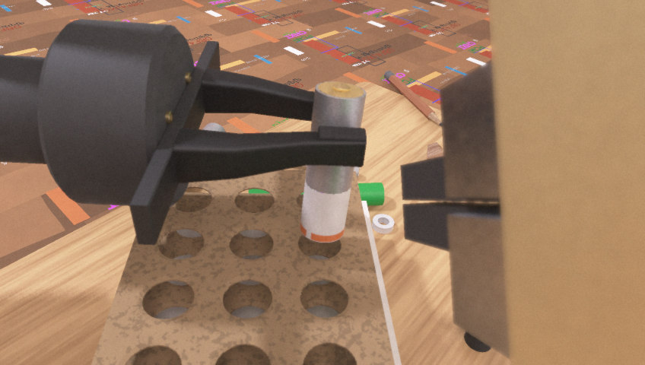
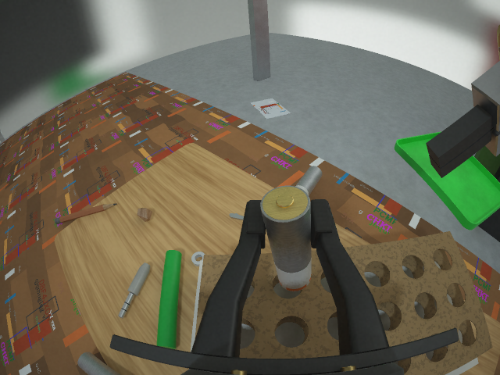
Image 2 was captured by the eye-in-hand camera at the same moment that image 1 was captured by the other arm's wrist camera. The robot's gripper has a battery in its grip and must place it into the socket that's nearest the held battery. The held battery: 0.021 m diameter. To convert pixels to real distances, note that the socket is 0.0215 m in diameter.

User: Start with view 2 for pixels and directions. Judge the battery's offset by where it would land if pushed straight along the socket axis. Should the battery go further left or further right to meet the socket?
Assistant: left

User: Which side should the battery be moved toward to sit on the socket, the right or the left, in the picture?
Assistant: left

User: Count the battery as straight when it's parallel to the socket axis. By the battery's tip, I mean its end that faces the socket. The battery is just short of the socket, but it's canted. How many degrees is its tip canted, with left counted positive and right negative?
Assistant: -8°

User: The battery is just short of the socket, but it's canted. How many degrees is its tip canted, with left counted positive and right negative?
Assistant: -8°
